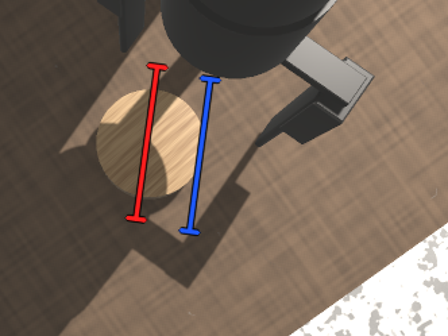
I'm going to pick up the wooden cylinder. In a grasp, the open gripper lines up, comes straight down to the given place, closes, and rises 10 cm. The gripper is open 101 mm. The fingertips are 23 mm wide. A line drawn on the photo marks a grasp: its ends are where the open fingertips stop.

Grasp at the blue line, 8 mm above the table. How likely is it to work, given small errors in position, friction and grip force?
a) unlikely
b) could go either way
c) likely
a
